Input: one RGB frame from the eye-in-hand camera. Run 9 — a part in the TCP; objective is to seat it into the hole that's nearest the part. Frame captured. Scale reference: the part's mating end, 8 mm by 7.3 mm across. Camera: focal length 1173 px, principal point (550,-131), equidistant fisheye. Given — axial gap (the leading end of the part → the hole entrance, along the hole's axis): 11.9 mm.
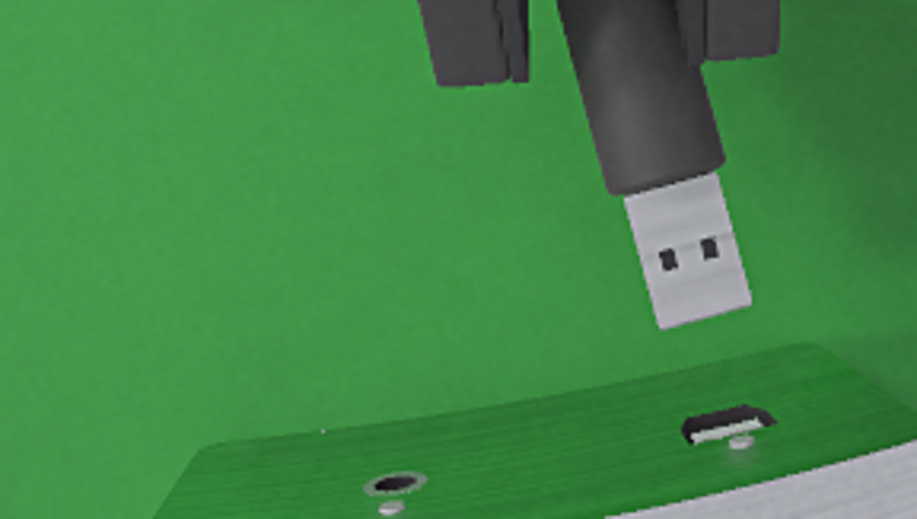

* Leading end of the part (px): (704,313)
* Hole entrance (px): (724,422)
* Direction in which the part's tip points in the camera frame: [0.25, 0.93, -0.26]
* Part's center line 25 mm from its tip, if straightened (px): (655,30)
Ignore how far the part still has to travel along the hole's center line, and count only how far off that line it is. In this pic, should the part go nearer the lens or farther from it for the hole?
Farther
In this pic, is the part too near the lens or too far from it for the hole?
Too near
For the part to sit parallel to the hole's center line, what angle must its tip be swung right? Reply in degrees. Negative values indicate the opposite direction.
-5.6
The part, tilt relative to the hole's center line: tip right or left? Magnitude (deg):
Right, 5.6 degrees
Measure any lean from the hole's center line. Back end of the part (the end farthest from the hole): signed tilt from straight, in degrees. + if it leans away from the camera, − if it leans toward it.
5.8°
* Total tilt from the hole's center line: 8.1 degrees
